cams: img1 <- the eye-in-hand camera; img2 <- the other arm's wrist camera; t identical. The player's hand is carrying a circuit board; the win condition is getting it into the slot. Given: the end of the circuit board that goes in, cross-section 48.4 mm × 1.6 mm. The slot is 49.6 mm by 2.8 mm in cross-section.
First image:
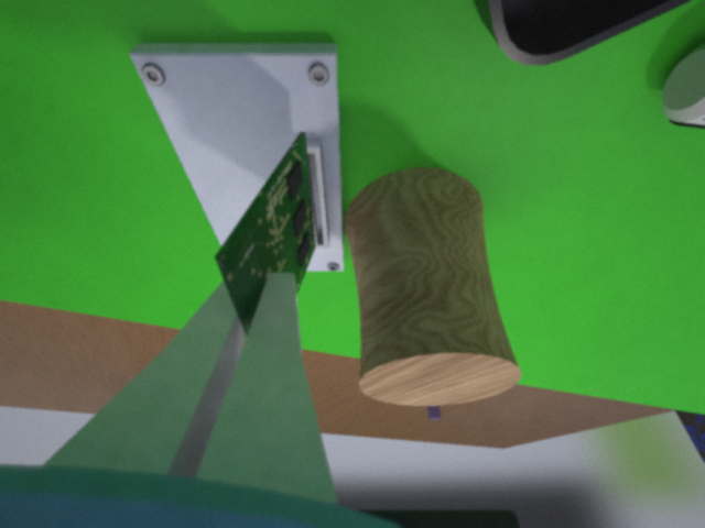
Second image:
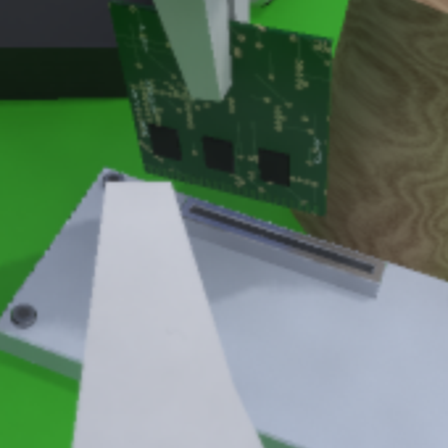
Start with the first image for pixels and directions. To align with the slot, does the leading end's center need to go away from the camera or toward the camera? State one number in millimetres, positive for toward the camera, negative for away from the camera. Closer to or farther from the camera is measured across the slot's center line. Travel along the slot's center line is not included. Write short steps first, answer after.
The first image: leading end at (309, 196), slot at (316, 205)
The second image: leading end at (232, 192), slot at (280, 237)
Let g be the gap along the axis, d the offset away from the first image's camera, and s the offset to the right in the first image
s ≈ -2.9 mm
In the first image it looks -2.9 mm out along the axis: 0.68 g + 0.74 d + 0.01 s = -2.9
In the second image it looks 8.6 mm out along the axis: 0.69 g - 0.22 d + 0.69 s = 8.6
Solving: g = 10.9 mm, d = -13.9 mm
Final answer: -13.9
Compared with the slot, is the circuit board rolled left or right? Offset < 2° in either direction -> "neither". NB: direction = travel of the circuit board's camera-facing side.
neither
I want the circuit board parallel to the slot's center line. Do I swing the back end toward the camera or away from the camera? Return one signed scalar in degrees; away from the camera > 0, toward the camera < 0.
+5
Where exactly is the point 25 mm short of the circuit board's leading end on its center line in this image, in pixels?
(287, 241)
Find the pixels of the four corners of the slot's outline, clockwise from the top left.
(306, 154), (313, 154), (323, 244), (317, 244)
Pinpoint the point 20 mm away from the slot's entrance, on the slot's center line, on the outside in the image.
(312, 241)
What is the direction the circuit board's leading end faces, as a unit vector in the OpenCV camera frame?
[0.18, -0.70, 0.69]
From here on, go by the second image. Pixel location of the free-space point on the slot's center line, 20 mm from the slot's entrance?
(292, 182)
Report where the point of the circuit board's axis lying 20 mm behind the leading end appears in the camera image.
(227, 140)
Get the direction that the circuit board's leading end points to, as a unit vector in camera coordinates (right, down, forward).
[0.10, 0.64, 0.76]
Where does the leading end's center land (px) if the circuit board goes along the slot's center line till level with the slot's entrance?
(228, 221)
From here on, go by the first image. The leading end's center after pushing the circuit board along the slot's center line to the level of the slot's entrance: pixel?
(311, 178)
